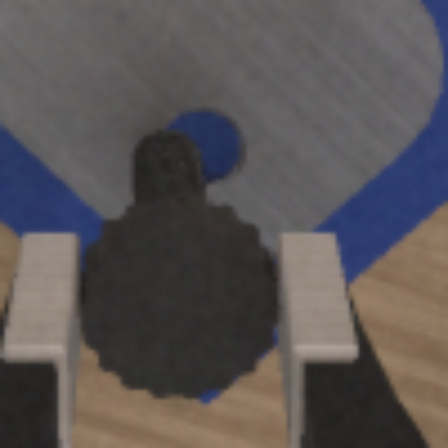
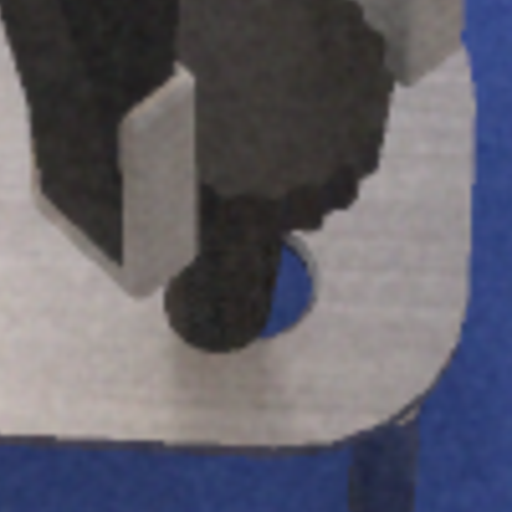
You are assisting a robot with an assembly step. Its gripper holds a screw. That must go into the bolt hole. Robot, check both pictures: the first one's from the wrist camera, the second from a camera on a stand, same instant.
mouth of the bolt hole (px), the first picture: (200,150)
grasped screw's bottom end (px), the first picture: (166,159)
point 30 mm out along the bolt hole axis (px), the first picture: (205,277)
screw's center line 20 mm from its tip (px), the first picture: (174,251)
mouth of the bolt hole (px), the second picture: (249,280)
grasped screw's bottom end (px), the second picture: (217,308)
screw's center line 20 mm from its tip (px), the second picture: (238,165)
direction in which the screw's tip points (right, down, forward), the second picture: [-0.04, 0.46, 0.89]
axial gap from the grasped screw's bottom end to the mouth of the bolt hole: 1 mm
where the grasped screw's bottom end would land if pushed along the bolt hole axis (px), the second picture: (217,315)
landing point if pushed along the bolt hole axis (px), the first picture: (166,155)
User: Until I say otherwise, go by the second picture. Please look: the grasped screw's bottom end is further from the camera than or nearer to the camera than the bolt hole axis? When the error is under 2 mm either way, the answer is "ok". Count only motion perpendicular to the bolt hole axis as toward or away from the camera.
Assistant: nearer
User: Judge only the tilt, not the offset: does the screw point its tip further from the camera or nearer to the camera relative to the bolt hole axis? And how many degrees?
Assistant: 1° further
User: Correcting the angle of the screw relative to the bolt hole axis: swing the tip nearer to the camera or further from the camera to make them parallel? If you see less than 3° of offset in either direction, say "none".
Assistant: none
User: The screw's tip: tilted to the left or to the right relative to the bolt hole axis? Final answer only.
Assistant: left
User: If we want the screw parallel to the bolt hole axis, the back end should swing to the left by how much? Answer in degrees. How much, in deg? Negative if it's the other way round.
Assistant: 4
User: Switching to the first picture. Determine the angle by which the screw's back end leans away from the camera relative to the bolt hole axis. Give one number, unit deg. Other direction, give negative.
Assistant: 4
